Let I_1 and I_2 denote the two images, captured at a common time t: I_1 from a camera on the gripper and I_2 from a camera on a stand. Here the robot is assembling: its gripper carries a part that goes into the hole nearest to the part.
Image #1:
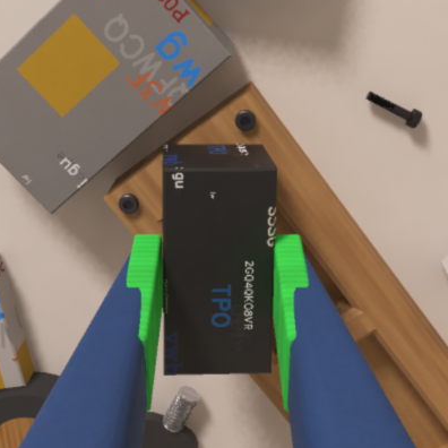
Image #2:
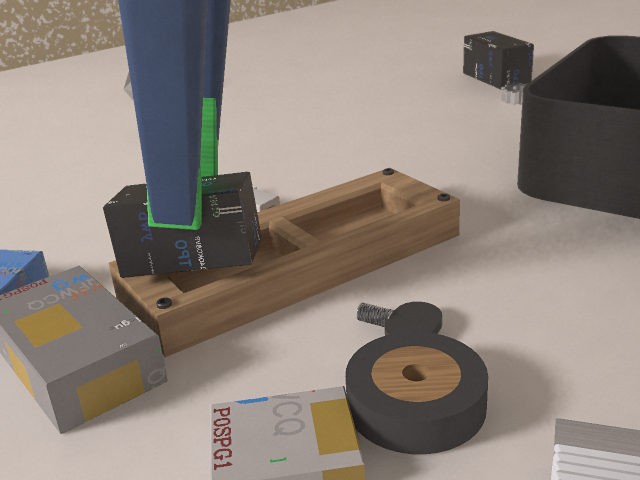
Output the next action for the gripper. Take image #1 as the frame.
Tilt the part's rear end 7° to the left and 5° further from the camera, pivoting on its leading end. Roll it 38° anticlockwise, as seen from its rear end. Shift the part 15 mm to the right and 11 mm further from the camera. Then push it straight in.

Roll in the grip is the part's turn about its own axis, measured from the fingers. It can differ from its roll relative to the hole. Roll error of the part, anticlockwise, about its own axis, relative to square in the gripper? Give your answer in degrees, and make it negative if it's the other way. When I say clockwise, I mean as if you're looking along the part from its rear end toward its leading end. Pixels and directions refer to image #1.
-1

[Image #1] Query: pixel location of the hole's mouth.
(261, 267)

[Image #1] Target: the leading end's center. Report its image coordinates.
(212, 236)

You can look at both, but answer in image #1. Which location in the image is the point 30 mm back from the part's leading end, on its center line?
(218, 273)

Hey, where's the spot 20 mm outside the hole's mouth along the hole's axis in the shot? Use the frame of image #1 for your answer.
(260, 298)

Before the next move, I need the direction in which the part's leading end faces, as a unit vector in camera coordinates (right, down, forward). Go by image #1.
[-0.06, -0.22, 0.97]

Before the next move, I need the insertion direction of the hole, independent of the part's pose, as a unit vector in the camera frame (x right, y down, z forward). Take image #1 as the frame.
[0.07, -0.30, 0.95]

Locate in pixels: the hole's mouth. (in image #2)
(230, 254)

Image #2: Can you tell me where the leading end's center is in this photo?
(193, 258)

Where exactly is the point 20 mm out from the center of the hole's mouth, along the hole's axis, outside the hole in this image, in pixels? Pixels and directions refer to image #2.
(224, 213)

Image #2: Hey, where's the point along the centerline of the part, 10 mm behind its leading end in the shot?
(188, 236)

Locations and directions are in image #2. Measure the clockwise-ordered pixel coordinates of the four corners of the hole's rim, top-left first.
(157, 262), (268, 223), (302, 246), (185, 289)

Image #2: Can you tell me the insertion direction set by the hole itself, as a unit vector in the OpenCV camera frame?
[0.07, 0.88, 0.47]

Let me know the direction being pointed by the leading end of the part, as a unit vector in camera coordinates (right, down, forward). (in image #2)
[0.14, 0.93, 0.35]

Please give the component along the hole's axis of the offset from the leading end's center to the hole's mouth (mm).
6 mm

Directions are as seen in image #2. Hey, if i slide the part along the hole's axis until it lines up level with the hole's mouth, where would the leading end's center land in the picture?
(195, 271)

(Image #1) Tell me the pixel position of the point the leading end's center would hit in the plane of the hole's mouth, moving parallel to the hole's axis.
(213, 228)

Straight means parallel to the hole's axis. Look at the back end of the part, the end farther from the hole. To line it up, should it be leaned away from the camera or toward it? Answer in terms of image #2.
Toward it

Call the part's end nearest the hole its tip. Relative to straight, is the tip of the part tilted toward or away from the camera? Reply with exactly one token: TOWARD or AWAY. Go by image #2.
TOWARD
